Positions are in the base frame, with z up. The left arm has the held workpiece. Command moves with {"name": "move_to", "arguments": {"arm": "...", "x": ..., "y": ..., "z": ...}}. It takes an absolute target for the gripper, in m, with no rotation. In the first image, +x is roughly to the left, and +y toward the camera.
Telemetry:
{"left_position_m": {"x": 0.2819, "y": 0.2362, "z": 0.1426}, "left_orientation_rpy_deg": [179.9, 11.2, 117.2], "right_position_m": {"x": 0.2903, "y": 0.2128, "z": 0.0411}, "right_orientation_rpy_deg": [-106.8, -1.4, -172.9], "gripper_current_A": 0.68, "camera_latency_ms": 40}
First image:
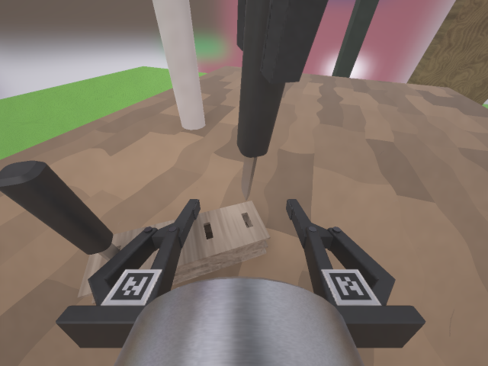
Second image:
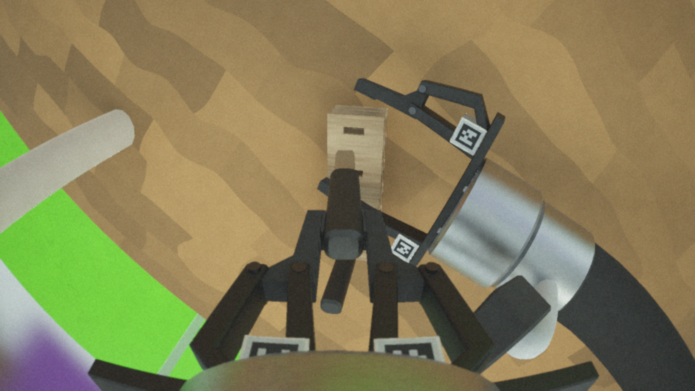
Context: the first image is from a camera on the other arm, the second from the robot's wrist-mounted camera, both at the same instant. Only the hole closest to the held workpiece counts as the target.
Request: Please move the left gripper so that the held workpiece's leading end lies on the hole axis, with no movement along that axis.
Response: {"name": "move_to", "arguments": {"arm": "left", "x": 0.2789, "y": 0.2345, "z": 0.1426}}
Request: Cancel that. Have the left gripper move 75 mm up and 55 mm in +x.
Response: {"name": "move_to", "arguments": {"arm": "left", "x": 0.3369, "y": 0.2362, "z": 0.2176}}
